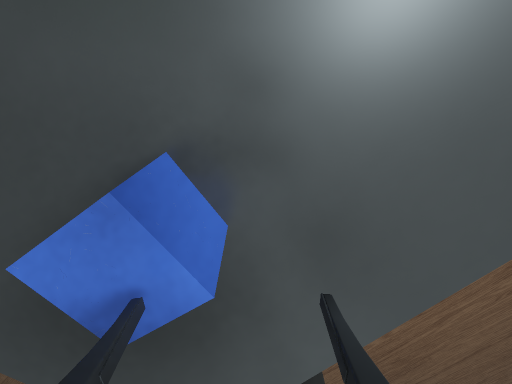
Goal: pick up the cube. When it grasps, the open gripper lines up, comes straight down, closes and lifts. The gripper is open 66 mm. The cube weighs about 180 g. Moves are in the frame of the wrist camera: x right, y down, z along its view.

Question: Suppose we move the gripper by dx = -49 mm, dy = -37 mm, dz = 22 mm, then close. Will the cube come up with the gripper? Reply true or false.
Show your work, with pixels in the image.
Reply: Open fingertips: (60, 201) and (201, 198)
Their height above the table: 32 mm
Way in: clear.
The fingers overlap it by 27 mm from their tips.
They meet a corner or a slope.
That's too steep for friction to hold.
Answer: false
